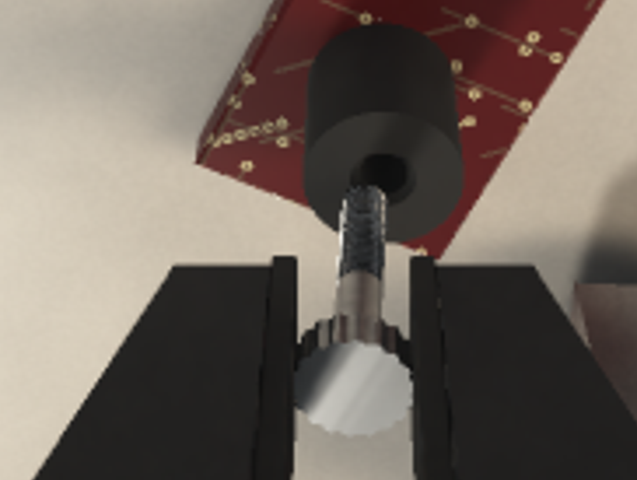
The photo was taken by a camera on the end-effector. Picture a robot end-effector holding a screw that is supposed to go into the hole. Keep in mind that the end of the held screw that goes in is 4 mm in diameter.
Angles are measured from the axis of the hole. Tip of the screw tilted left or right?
Right
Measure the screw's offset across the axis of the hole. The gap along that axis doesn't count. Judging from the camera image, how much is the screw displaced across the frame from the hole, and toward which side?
1.7 mm toward the left
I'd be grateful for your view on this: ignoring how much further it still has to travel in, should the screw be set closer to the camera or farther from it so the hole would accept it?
closer
